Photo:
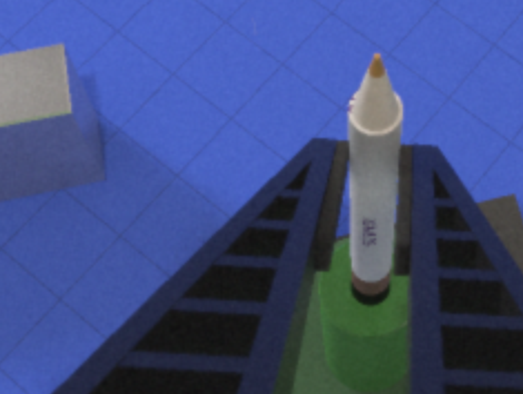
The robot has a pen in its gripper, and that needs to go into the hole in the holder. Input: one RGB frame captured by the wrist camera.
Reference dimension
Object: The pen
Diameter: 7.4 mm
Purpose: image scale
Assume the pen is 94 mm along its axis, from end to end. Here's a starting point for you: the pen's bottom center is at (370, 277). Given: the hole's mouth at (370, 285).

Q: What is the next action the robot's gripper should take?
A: It's lined up and straight, so push it straight in.
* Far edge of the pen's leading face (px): (371, 263)
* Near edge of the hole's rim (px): (370, 306)
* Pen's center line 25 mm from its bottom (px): (372, 234)
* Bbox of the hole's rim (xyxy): [350, 266, 390, 305]
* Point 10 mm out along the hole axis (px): (370, 270)
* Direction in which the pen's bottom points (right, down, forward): [-0.06, 0.47, 0.88]
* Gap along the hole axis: 0.0061 m
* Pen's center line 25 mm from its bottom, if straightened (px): (371, 234)
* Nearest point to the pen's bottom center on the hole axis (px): (370, 276)
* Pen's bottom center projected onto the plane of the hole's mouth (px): (370, 286)
